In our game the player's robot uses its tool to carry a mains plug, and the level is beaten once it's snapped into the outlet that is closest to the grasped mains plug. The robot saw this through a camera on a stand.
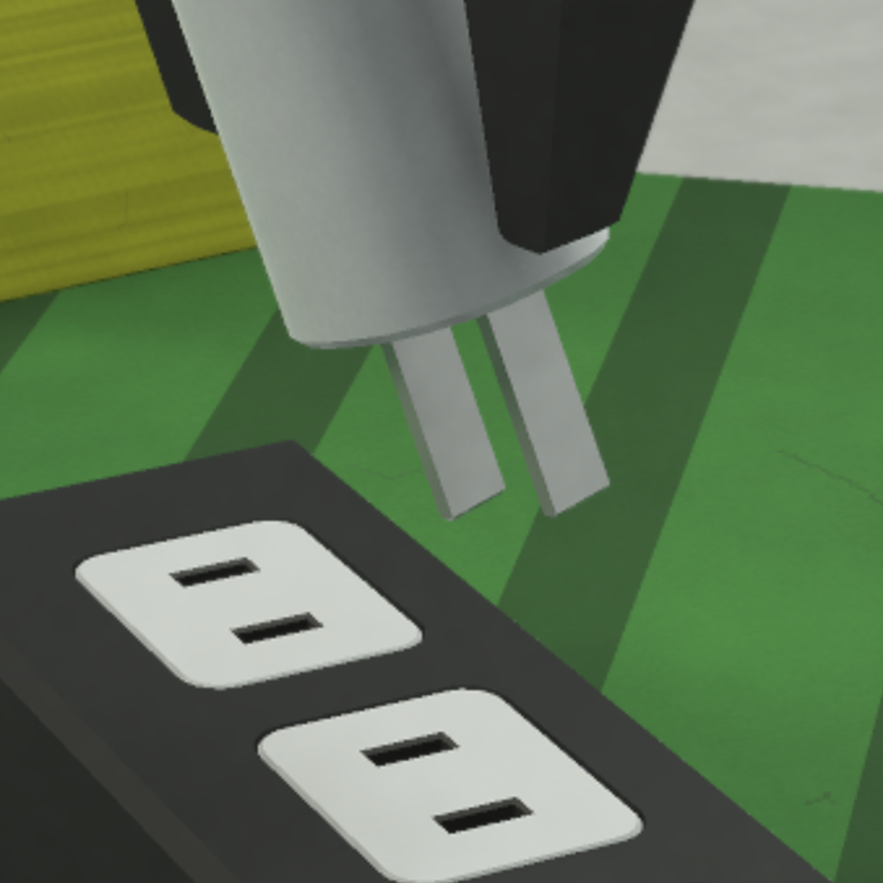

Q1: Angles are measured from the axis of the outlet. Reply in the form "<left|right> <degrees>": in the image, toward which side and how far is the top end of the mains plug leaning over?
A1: left 19
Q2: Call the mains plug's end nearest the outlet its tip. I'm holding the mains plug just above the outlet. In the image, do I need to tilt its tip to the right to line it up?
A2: No
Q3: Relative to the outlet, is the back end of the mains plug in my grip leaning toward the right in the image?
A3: No
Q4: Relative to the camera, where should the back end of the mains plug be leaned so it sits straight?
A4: Toward the camera
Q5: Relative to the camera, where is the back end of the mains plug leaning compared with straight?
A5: Away from the camera
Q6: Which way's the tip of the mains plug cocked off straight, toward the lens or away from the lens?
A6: Toward
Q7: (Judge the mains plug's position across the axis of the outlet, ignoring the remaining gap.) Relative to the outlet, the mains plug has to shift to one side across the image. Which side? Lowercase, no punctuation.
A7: left
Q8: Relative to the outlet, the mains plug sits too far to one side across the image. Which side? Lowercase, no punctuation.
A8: right
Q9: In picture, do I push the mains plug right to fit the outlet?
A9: No
